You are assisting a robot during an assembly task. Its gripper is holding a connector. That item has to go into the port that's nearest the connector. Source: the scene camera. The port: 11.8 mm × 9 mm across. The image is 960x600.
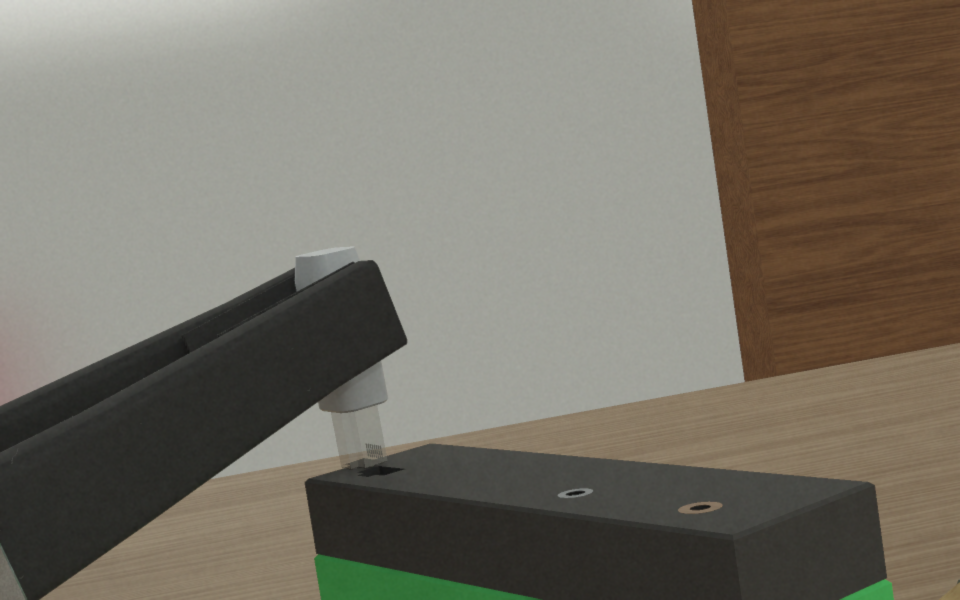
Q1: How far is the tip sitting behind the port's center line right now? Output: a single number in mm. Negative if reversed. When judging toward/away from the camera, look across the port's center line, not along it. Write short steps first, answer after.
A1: Tip at (364, 463), port at (381, 470)
Gap along the axis ≈ 0.4 mm
Pushed straight in, it lands at (365, 464)
Its miss has a component of 8.6 px away from the viewer
Scale that way ≈ 0.74 px/mm
Offset = 8.6 / 0.74 = 11.6 mm
Final answer: 11.6
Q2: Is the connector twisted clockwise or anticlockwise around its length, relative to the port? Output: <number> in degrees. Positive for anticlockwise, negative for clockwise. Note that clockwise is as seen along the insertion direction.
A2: -3
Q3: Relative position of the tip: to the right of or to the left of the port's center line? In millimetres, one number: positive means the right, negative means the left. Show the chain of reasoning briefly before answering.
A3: Tip at (364, 463), port at (381, 470)
Gap along the axis ≈ 0.4 mm
Pushed straight in, it lands at (365, 464)
Its miss has a component of 14.8 px to the left
Scale that way ≈ 4.04 px/mm
Offset = 14.8 / 4.04 = 3.7 mm
Final answer: -3.7
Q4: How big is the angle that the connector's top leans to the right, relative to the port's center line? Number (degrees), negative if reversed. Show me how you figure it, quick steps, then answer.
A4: Tip at (364, 463)
50 mm back along its center line: (328, 268)
If it were straight, that would be at (333, 267)
The difference has a component of 5.4 px to the left
At about 4.04 px/mm, that's 5.4 / 4.04 = 1.3 mm
Its top leans asin(1.3 / 50) = 1° that way, so its tip points to the right
Final answer: -1
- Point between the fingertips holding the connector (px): (350, 304)
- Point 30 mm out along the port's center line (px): (361, 350)
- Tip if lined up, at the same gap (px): (380, 469)
